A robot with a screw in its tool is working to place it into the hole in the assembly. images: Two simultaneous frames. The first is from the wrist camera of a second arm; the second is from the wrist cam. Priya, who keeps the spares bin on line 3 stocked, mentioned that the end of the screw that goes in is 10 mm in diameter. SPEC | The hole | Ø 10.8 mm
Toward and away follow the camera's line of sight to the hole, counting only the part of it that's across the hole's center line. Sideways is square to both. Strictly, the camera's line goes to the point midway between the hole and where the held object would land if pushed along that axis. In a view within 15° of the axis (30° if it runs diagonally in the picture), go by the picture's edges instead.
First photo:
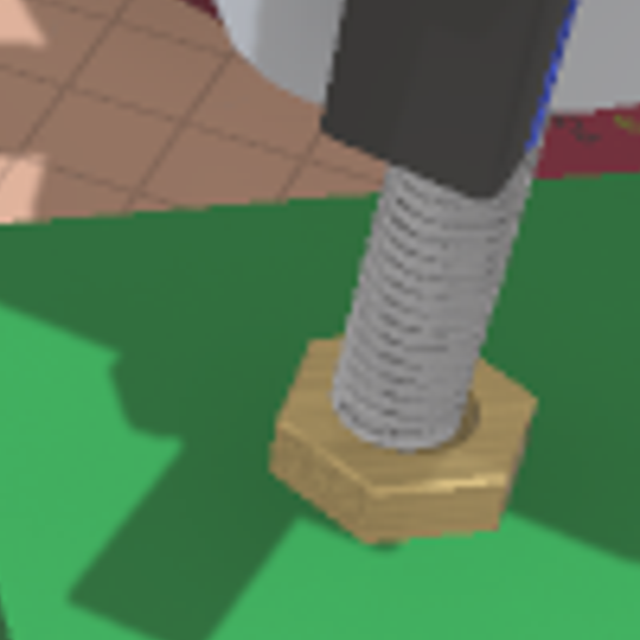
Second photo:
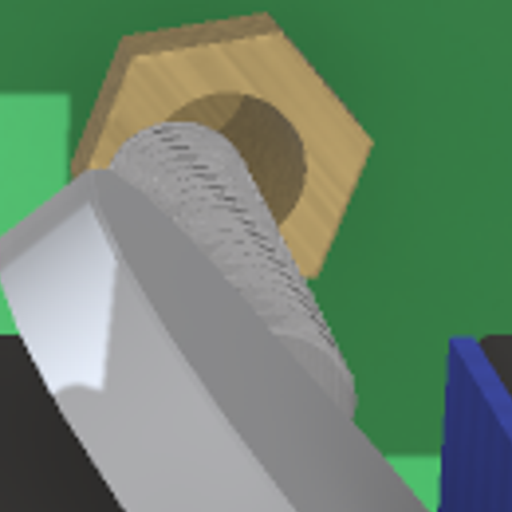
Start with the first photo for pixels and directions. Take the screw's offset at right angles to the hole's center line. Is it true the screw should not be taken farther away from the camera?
No
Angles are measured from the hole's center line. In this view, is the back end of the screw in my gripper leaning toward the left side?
No
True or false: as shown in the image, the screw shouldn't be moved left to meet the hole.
True
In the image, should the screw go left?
No
